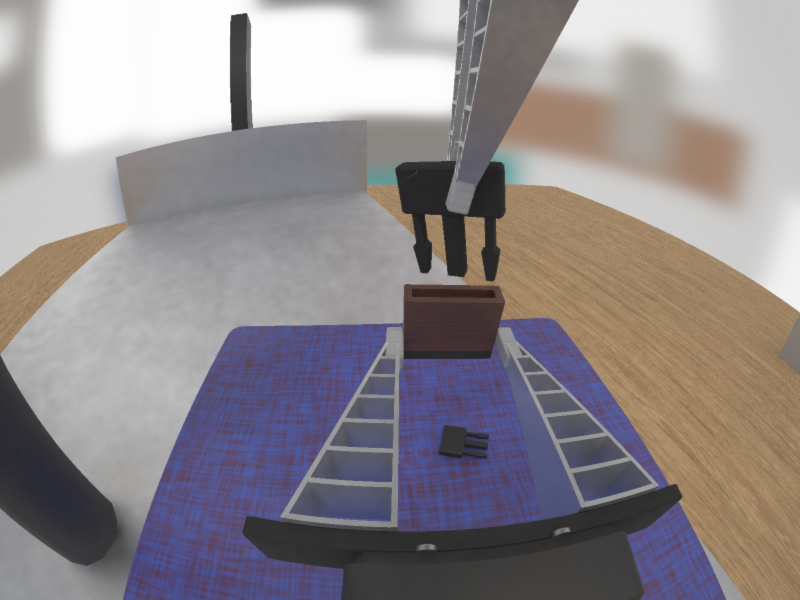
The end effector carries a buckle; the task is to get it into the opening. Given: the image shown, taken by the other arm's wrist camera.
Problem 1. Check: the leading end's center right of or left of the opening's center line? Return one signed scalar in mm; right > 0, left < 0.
0
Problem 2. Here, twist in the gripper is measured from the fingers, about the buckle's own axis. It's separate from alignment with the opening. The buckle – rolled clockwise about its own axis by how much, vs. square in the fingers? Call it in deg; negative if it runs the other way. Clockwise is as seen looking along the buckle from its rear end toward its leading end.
24
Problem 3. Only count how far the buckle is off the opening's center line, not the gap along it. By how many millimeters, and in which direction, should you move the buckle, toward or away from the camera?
3 mm toward the camera
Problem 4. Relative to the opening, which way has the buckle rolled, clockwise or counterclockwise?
clockwise
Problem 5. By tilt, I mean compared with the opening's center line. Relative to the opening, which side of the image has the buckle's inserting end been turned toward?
Right
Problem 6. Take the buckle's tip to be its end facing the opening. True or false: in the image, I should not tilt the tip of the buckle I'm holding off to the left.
False
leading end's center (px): (457, 273)
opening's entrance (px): (454, 293)
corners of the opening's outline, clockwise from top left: (411, 288), (493, 289), (496, 298), (412, 296)
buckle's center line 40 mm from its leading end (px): (450, 184)
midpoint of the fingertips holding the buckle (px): (452, 199)
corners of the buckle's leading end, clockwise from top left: (424, 266), (496, 274), (494, 281), (419, 272)
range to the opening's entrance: 14.7 cm
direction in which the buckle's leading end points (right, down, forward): [0.15, 0.79, 0.59]
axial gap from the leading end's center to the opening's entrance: 8 mm
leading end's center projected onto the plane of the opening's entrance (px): (455, 289)
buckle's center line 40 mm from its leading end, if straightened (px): (467, 184)
